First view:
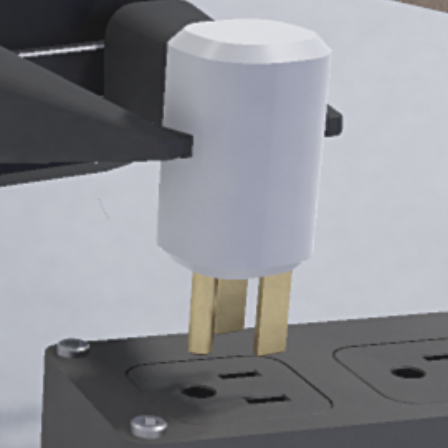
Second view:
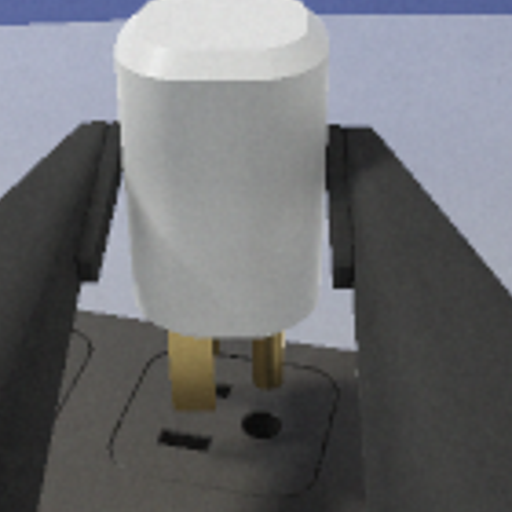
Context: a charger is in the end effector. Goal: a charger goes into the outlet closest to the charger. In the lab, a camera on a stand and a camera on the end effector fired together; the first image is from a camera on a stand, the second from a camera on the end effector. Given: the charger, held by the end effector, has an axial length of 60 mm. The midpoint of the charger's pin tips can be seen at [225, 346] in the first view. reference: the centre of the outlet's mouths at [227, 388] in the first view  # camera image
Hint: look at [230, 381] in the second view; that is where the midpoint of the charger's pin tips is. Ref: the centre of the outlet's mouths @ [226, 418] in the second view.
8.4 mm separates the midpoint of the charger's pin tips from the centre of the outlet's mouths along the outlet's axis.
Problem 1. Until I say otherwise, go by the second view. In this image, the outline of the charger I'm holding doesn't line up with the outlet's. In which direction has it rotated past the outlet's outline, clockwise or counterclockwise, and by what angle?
Counterclockwise, 12°.

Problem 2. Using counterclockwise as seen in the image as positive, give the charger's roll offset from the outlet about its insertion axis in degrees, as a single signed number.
12

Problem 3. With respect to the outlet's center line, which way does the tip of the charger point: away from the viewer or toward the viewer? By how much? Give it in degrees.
0°

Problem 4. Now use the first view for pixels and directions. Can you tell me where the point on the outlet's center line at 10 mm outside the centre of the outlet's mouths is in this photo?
[231, 338]

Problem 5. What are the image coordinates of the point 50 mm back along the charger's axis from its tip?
[246, 84]

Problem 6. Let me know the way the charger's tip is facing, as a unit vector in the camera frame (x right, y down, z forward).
[-0.01, 0.94, 0.35]

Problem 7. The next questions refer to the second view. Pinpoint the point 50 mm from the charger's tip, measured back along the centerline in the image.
[223, 87]

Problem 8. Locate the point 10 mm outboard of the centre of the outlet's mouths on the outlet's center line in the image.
[225, 372]

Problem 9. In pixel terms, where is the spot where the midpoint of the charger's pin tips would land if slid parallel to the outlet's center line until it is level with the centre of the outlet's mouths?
[231, 420]

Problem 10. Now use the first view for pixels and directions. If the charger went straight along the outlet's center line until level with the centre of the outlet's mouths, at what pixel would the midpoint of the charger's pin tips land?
[222, 388]

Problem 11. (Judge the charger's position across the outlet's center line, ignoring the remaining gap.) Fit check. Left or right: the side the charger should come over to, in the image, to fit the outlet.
Right

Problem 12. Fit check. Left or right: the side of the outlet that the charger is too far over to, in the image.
Left
